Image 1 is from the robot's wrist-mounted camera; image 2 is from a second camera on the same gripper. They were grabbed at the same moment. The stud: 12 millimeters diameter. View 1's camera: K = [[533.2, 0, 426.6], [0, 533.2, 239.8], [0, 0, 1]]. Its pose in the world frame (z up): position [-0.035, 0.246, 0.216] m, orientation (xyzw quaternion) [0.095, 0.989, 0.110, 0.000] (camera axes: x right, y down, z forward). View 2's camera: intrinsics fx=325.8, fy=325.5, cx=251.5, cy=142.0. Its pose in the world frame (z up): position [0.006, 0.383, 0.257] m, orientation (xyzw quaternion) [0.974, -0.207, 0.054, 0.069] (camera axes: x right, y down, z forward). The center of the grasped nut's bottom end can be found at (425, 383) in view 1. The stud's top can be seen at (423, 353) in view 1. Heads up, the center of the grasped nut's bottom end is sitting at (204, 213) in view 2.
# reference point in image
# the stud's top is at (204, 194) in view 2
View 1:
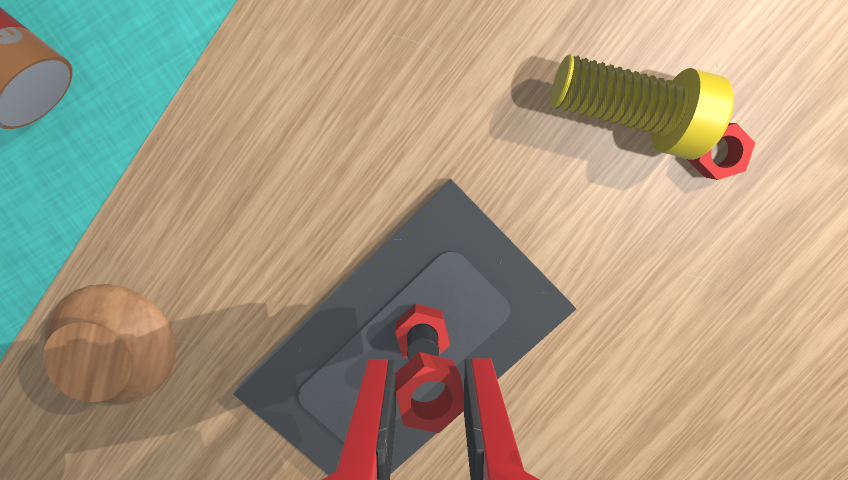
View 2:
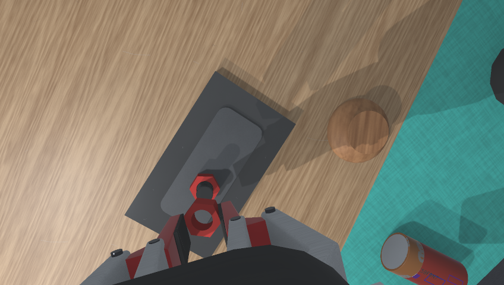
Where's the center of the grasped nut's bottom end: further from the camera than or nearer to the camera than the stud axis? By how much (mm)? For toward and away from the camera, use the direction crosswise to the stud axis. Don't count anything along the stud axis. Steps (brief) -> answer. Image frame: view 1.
View 1: leading end at (425, 383), stud at (423, 353)
View 2: leading end at (204, 213), stud at (204, 194)
Let g be the gap along the axis, d the offset away from view 1's camera, and s the offset to the right in view 1
s ≈ 0.5 mm
In view 1 it looks 9.0 mm out along the axis: 0.42 g + 0.91 d = 9.0
In view 2 it looks 11.4 mm out along the axis: 0.27 g - 0.92 d + 0.29 s = 11.4
Solving: g = 29.3 mm, d = -3.6 mm
Answer: Nearer, 3.6 mm
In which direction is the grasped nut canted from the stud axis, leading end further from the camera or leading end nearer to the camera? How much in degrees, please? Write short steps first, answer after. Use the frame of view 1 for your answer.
Leading end at (425, 383)
10 mm back along its center line: (431, 400)
If it were straight, that would be at (426, 400)
The difference has a component of 0.3 px further from the camera
At about 3.14 px/mm, that's 0.3 / 3.14 = 0.1 mm
Its tail end leans asin(0.1 / 10) = 1° that way, so its leading end points nearer to the camera
Answer: Nearer, 1°
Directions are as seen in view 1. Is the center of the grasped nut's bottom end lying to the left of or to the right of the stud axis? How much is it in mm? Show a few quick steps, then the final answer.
Leading end at (425, 383), stud at (423, 353)
Gap along the axis ≈ 29.6 mm
Pushed straight on, it lands at (424, 344)
Its miss has a component of 1.5 px to the right
Scale that way ≈ 2.76 px/mm
Offset = 1.5 / 2.76 = 0.5 mm
Answer: Right, 0.5 mm
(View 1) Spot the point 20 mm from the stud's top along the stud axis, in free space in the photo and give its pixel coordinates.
(423, 379)
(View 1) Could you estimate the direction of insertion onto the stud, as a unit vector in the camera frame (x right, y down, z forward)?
[-0.02, -0.22, 0.98]
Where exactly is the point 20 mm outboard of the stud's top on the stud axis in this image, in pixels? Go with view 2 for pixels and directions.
(204, 203)
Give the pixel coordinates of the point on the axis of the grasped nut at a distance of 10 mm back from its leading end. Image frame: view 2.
(202, 220)
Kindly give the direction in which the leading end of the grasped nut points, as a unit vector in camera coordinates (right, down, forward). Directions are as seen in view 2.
[0.02, -0.14, 0.99]
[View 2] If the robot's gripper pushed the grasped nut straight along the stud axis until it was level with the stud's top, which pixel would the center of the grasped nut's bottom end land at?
(205, 199)
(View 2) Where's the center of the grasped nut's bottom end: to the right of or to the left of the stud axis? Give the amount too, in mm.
Right, 0.6 mm
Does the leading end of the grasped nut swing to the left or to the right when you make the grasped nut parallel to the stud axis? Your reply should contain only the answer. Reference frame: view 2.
Left
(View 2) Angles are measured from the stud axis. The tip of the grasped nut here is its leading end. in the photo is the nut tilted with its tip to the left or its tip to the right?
right
